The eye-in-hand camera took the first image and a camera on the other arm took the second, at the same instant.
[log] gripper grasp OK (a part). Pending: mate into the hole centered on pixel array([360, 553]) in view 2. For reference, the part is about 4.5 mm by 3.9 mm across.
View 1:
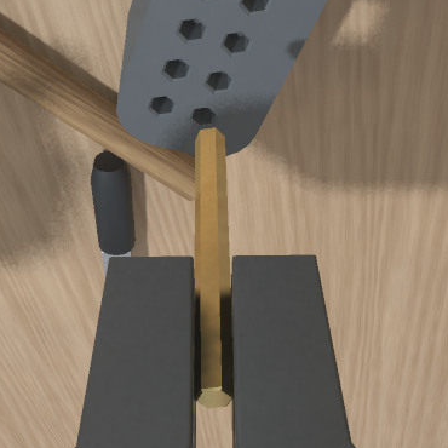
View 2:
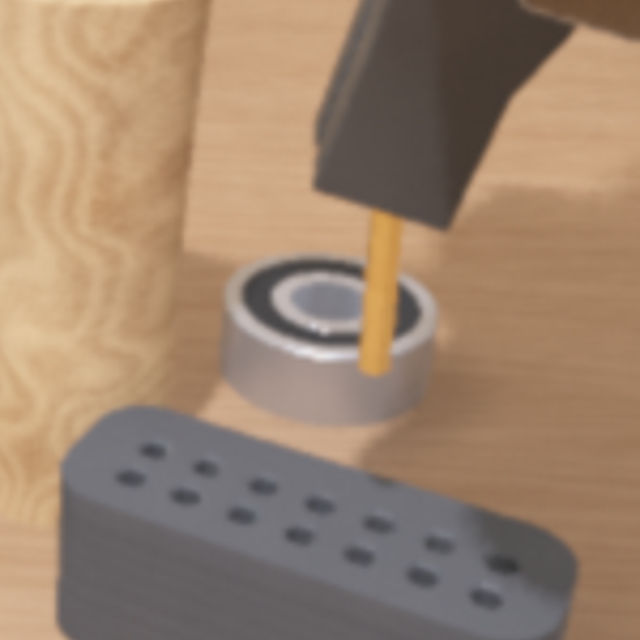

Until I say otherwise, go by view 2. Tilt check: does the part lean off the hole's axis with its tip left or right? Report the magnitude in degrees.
right, 2°
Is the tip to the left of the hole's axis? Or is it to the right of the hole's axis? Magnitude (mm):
left, 1.7 mm
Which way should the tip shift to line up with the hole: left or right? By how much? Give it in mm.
right, 1.7 mm
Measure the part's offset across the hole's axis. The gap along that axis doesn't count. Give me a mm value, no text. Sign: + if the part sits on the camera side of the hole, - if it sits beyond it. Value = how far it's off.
-2.8
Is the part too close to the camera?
No.
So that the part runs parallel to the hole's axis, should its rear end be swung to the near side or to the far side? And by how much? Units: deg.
0°
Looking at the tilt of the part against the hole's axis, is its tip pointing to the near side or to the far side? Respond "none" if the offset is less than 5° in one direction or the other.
none
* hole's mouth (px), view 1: (192, 31)
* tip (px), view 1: (210, 137)
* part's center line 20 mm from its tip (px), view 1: (211, 236)
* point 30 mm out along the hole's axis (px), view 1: (190, 146)
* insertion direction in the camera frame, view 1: [-0.02, -0.73, 0.69]
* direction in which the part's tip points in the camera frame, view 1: [-0.03, -0.70, 0.71]
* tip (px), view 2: (373, 368)
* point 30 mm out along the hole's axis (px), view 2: (385, 379)
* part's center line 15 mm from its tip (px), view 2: (381, 273)
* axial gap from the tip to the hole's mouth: 29.6 mm
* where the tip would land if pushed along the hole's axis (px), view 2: (350, 539)
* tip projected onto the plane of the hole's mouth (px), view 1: (209, 24)
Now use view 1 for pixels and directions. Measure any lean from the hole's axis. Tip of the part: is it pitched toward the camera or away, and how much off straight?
Away, 2°
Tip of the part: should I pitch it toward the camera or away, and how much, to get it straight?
Toward, 2°
